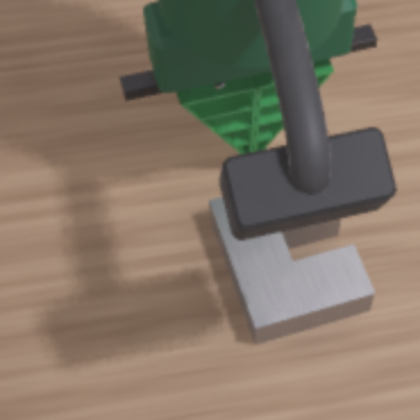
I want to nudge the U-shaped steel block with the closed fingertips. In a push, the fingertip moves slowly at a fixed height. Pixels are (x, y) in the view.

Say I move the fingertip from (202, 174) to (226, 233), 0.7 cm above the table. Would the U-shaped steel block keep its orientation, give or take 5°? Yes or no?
No
